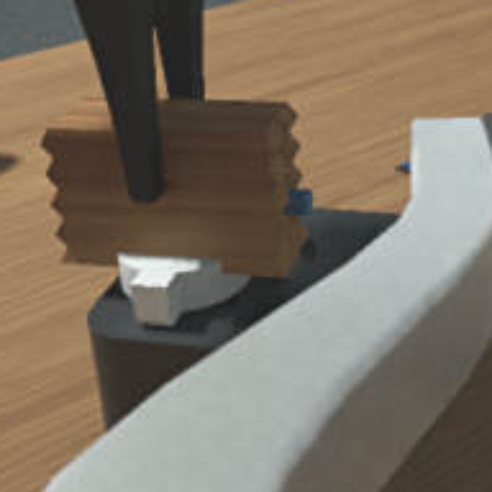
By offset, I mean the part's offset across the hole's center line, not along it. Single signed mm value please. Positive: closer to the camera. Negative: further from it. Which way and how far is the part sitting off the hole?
6.3
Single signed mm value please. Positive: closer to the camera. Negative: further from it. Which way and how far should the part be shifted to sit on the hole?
-6.3
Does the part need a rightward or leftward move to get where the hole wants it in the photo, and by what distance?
Rightward, 13.7 mm
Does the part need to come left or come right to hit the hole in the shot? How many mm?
Right, 13.7 mm
